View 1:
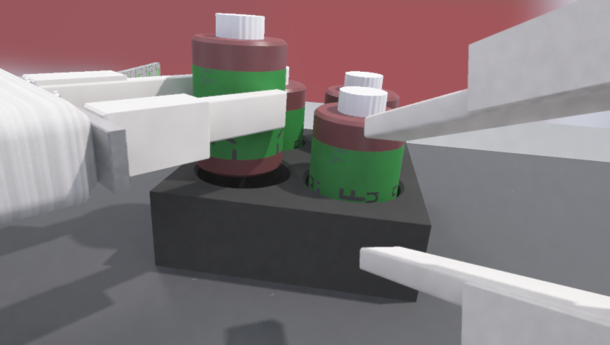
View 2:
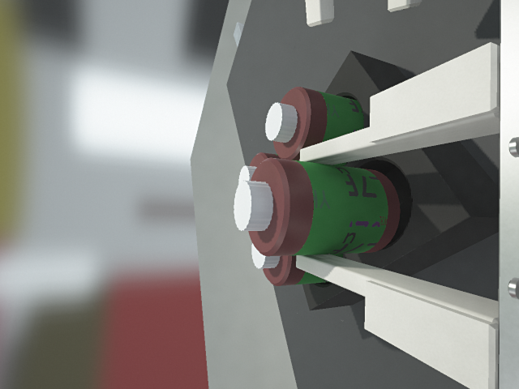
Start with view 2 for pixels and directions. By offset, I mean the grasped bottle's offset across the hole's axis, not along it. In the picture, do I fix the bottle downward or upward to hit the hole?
Fix it upward in the picture.
